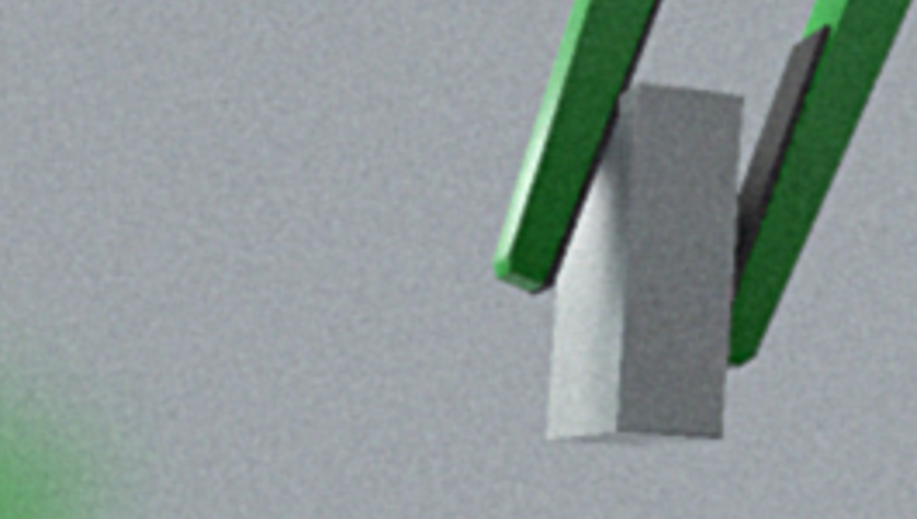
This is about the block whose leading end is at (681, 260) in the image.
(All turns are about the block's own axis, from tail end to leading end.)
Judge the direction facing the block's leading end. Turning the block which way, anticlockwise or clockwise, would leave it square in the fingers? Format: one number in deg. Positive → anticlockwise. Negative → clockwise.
-17
